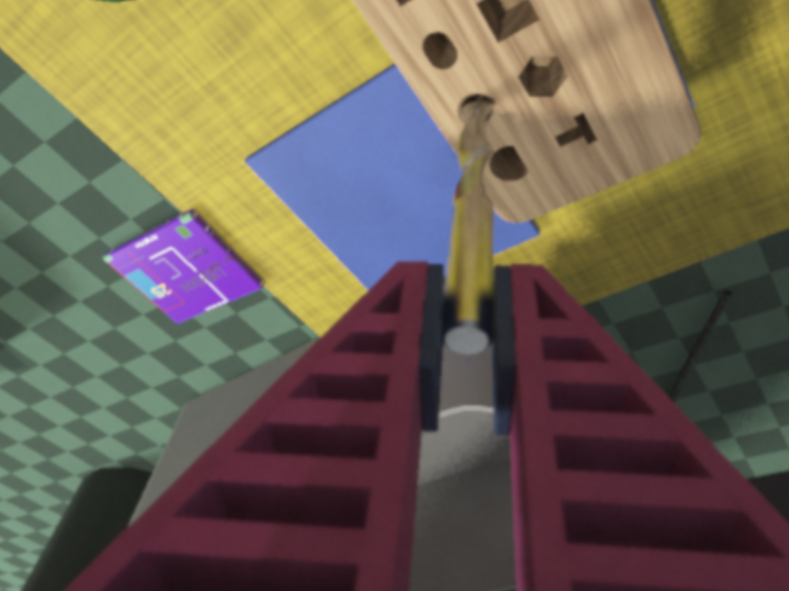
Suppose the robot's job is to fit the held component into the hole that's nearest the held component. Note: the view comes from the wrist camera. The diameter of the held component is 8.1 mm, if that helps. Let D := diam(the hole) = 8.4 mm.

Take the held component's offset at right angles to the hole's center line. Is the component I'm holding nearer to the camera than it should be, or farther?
It's nearer than it should be.
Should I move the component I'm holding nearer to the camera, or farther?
I should move it farther.
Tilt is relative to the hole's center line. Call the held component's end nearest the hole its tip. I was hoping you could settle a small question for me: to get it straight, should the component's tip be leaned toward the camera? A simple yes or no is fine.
No
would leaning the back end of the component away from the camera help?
no
